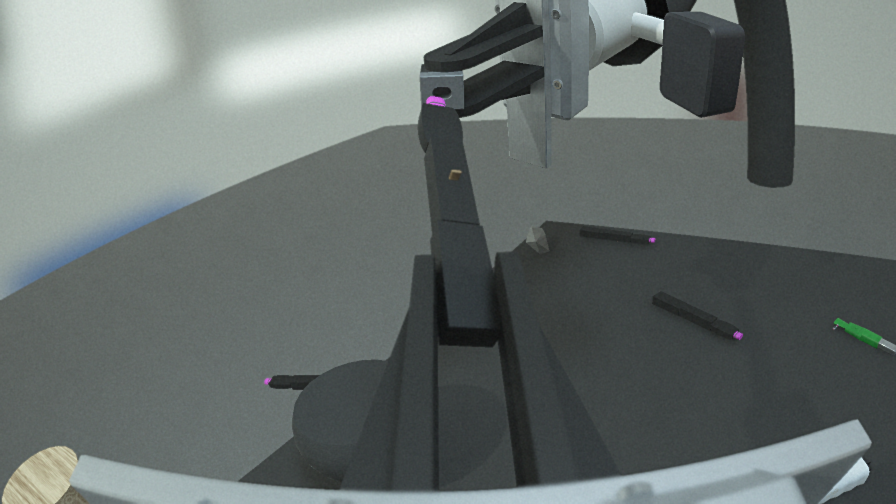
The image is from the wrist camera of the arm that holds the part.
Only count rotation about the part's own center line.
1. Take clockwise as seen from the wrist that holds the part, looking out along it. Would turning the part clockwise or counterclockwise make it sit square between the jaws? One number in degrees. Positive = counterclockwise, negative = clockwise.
17
